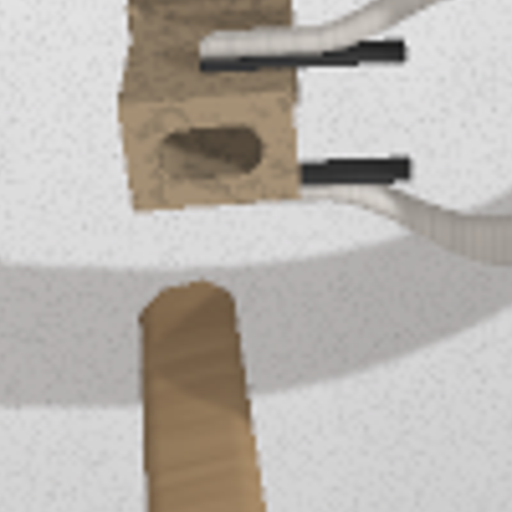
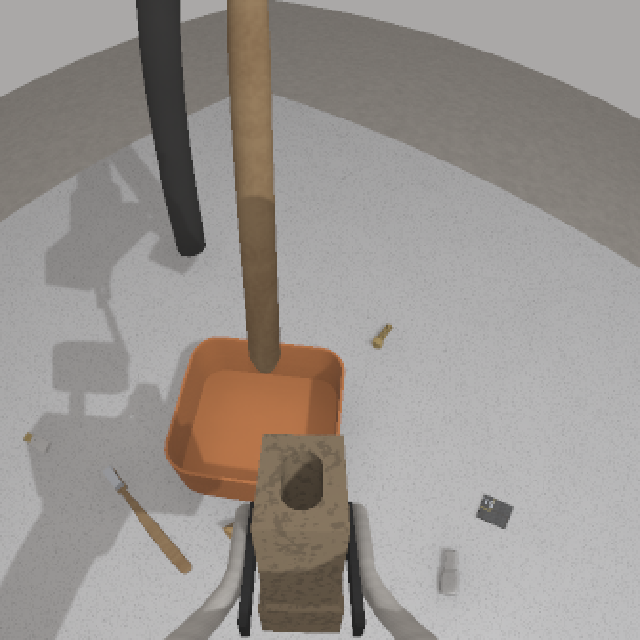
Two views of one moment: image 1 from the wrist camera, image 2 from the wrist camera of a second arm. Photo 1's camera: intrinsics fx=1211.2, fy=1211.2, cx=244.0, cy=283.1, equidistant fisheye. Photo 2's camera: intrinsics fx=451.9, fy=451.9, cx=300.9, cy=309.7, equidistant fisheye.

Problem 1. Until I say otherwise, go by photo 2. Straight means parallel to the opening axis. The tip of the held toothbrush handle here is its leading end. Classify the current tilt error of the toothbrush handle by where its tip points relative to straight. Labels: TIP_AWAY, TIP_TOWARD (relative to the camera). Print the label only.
TIP_AWAY
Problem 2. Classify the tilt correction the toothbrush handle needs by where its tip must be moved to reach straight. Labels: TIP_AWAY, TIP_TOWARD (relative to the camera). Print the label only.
TIP_TOWARD
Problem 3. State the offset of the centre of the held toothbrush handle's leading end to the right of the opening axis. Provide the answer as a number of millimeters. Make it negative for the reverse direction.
-6.0
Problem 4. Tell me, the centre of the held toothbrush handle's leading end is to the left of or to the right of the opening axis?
left
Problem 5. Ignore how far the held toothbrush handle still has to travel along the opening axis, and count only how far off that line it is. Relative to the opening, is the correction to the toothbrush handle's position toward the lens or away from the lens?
Toward the lens
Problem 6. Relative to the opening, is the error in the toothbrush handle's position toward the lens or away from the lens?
Away from the lens
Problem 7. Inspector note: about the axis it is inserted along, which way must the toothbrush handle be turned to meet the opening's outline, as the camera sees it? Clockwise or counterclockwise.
clockwise
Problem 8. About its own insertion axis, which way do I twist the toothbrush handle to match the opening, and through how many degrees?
Clockwise, through 7.6 degrees.
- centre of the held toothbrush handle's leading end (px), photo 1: x=185, y=293
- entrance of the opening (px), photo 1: x=210, y=153
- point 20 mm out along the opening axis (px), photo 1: x=207, y=220
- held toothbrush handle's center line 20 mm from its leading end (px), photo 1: x=193, y=385
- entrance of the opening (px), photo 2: x=301, y=478
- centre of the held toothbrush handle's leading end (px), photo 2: x=265, y=358
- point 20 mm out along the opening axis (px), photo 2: x=301, y=407
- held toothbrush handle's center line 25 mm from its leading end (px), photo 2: x=256, y=223
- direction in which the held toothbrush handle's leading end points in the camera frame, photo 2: [0.00, 0.82, 0.57]
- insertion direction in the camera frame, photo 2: [0.00, 0.87, 0.50]
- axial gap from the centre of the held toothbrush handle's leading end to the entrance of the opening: 28.0 mm
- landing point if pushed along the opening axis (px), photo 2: x=272, y=465
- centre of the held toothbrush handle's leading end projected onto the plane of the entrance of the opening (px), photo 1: x=192, y=191
